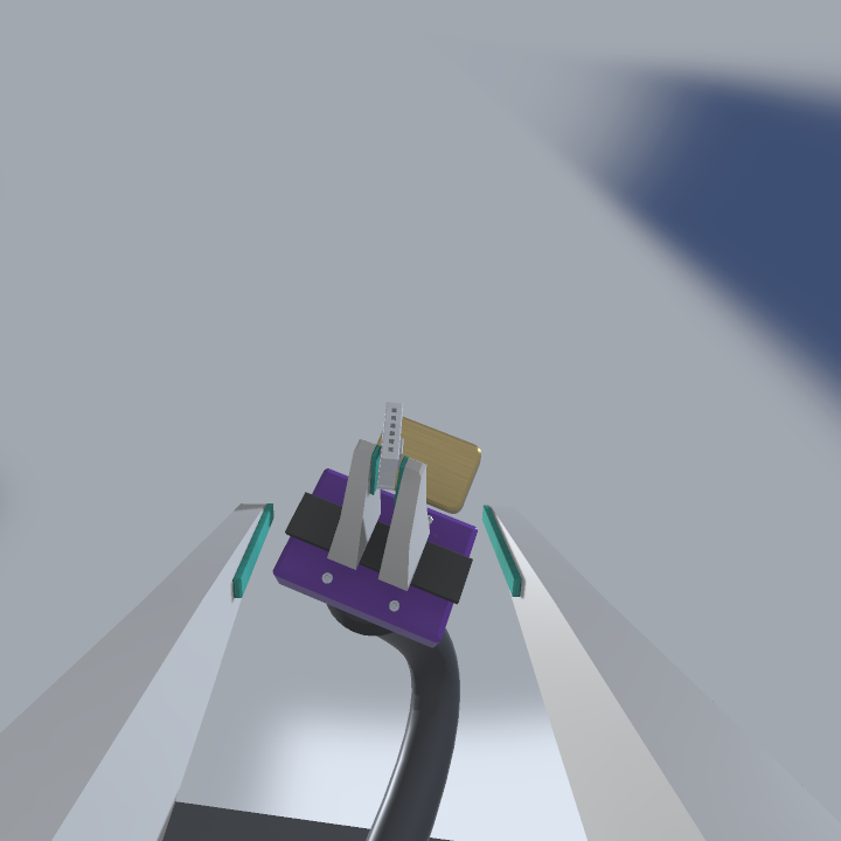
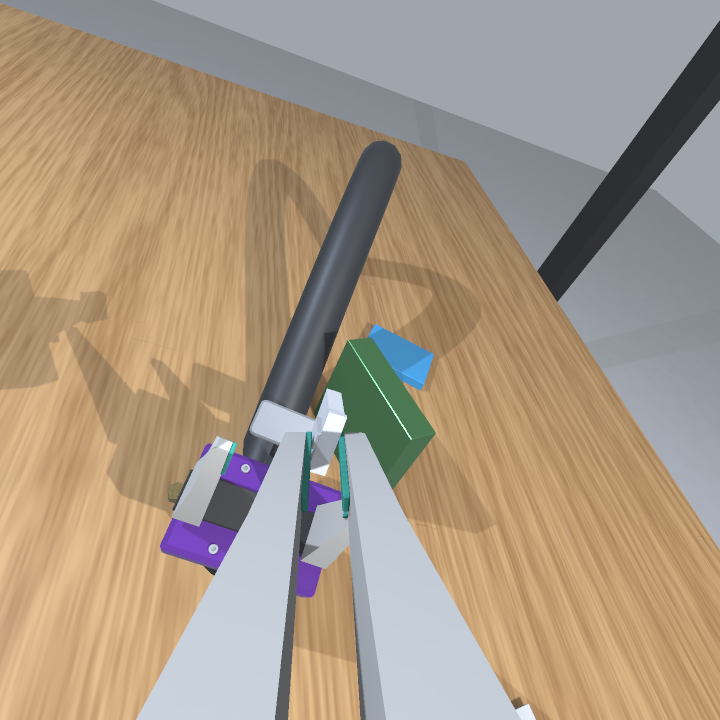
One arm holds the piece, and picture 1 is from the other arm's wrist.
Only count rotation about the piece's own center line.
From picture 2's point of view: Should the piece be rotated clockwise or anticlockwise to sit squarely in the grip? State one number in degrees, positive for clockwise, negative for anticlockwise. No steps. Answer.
-18
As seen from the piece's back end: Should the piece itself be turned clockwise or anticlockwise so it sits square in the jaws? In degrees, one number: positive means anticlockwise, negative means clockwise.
18
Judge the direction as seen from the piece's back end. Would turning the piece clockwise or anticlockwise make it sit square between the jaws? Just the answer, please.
Anticlockwise
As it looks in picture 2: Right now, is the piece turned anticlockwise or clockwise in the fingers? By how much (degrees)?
Clockwise, 18°
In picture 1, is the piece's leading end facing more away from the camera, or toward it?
Toward
